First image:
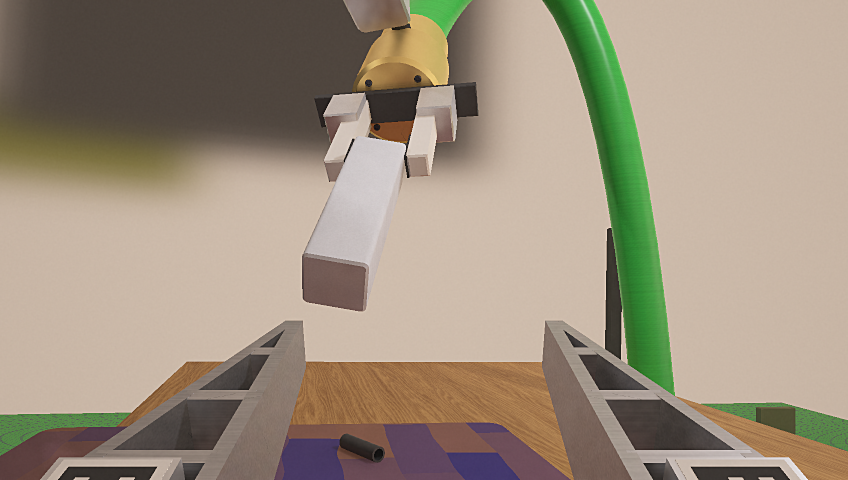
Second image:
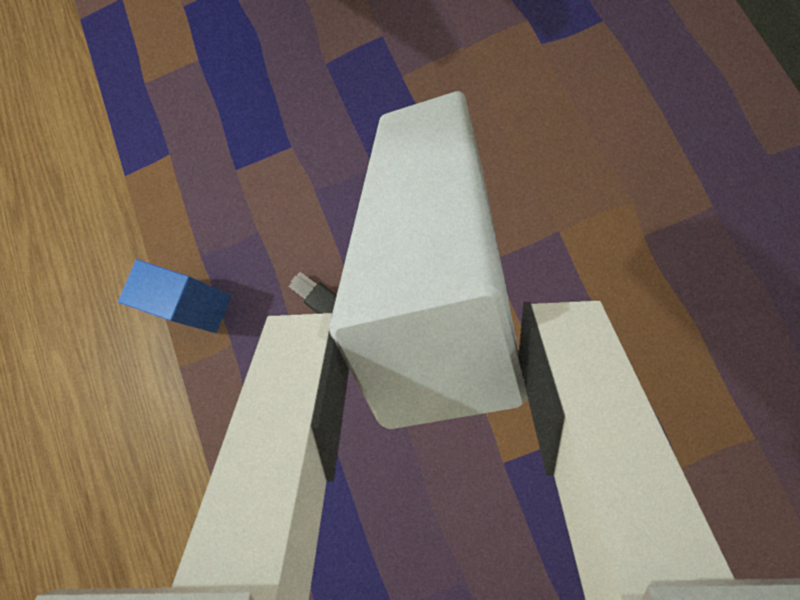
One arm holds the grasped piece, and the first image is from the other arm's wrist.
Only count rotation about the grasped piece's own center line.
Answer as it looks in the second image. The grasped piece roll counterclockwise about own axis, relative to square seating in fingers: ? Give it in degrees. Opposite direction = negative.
13.9
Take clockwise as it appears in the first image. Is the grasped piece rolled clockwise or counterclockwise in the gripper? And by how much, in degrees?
13.9 degrees clockwise
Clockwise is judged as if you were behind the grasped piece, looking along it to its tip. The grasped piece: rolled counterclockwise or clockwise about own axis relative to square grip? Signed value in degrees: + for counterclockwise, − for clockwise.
13.9
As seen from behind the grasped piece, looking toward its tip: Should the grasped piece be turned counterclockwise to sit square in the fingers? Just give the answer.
no
